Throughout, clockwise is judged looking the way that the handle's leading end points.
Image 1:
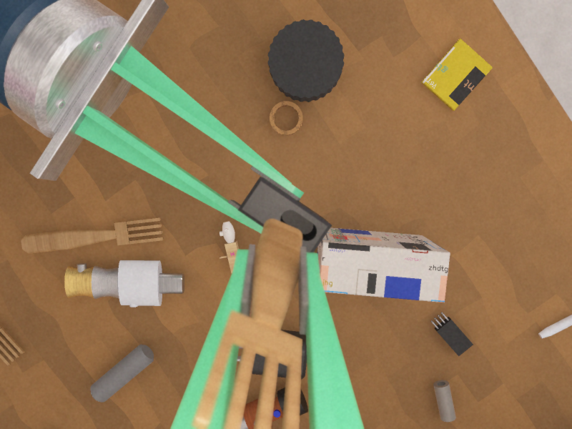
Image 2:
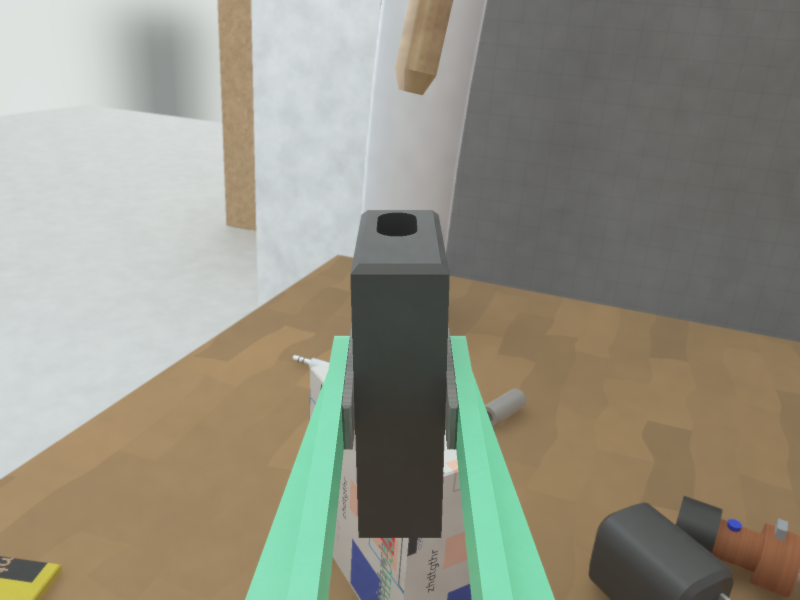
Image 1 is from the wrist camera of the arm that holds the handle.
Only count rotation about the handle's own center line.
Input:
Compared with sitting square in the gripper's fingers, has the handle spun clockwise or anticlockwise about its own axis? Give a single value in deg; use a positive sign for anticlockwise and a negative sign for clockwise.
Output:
-21
